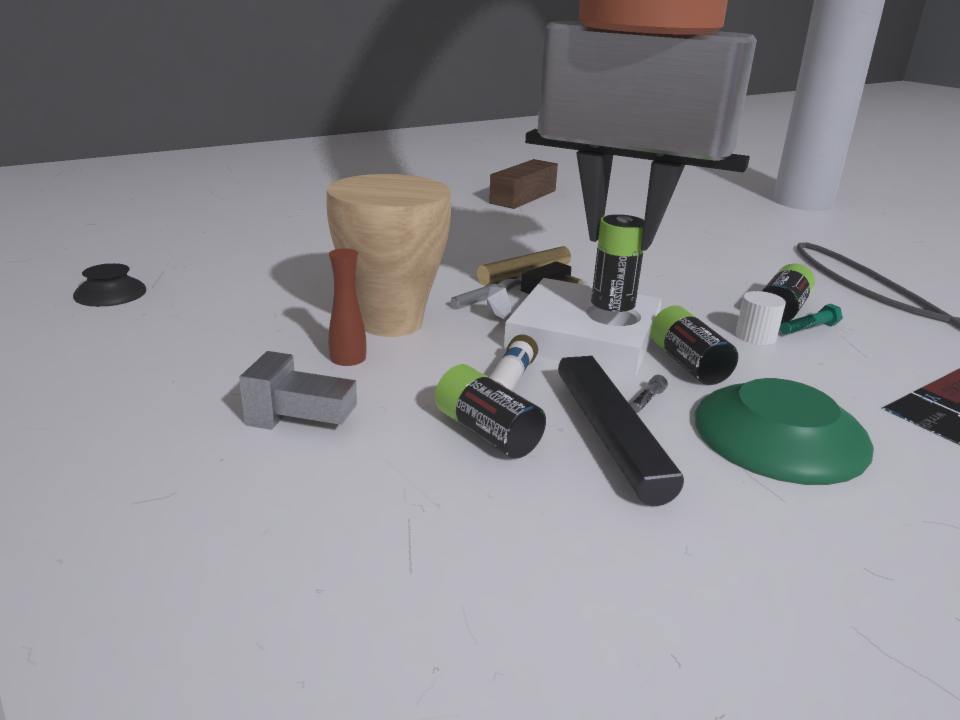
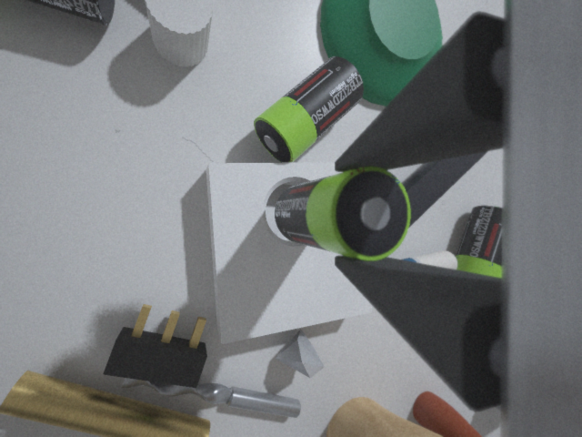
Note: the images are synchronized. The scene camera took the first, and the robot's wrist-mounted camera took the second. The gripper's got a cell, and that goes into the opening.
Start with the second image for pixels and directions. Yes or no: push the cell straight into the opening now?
No. Move the cell 1 mm toward the top of the picture. Then push it straight in.
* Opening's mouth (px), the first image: [613, 314]
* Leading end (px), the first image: [613, 303]
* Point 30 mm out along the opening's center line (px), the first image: [619, 266]
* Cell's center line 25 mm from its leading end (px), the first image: [618, 263]
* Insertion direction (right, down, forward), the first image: [-0.04, 0.89, 0.46]
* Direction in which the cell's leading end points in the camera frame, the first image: [-0.04, 0.89, 0.46]
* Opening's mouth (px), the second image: [296, 211]
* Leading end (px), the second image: [302, 213]
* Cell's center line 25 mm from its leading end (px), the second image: [329, 213]
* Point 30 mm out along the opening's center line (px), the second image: [326, 211]
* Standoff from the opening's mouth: 7 mm
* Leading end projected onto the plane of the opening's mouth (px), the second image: [296, 213]
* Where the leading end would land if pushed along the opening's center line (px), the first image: [611, 314]
